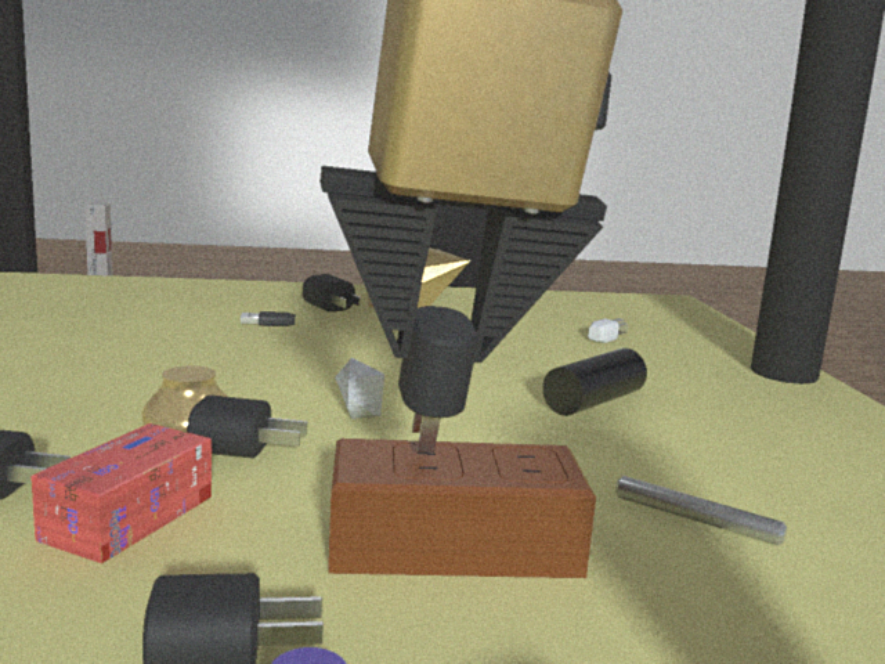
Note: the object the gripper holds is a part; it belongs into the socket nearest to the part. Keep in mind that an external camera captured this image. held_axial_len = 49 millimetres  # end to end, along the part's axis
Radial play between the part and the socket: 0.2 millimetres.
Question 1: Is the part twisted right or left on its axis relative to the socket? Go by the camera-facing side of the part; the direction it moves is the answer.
Right
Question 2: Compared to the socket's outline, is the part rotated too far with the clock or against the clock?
against
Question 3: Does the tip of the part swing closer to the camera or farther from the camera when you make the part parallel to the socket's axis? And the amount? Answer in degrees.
Closer, 9°
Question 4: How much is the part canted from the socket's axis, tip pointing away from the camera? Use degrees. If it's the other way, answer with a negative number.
9
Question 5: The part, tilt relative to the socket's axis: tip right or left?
Left
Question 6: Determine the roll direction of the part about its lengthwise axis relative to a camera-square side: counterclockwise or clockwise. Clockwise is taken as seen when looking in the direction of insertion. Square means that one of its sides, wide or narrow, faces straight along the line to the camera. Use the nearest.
Counterclockwise
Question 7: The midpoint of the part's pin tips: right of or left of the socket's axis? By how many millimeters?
Left, 2 mm
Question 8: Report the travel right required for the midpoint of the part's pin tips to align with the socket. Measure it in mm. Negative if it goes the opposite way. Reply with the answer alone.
2
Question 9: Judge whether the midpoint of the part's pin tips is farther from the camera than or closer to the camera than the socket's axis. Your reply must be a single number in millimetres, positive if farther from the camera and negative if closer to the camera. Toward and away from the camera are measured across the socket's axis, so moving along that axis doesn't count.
5
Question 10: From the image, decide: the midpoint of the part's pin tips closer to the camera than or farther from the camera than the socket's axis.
Farther
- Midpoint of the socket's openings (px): [427, 460]
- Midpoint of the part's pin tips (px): [422, 442]
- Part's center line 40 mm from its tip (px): [440, 344]
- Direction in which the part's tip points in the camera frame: [-0.16, 0.89, 0.42]
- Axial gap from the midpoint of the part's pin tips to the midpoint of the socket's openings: 5 mm
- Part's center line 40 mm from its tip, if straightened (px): [429, 337]
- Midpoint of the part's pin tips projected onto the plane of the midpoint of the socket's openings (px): [421, 454]
